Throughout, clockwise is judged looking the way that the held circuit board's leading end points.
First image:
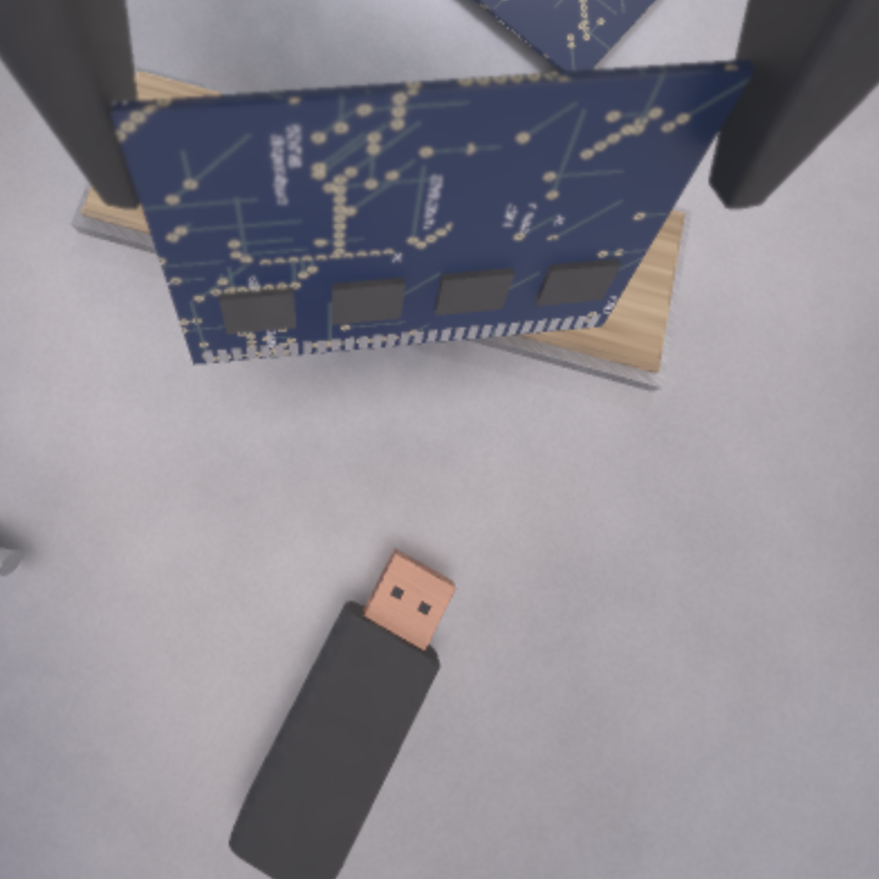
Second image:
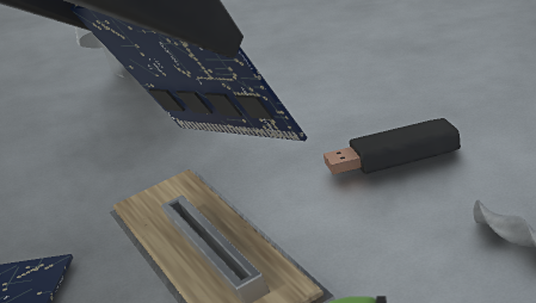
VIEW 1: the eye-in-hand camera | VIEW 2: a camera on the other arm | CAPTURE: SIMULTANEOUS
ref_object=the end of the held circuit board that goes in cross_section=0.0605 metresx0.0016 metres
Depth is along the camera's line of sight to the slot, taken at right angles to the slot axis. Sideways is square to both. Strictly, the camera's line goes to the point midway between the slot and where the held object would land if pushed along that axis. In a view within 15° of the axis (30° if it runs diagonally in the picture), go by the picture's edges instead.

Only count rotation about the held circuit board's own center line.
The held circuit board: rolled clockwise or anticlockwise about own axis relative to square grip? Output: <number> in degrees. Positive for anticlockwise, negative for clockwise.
+6
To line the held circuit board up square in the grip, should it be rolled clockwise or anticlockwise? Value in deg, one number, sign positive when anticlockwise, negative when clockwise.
-6
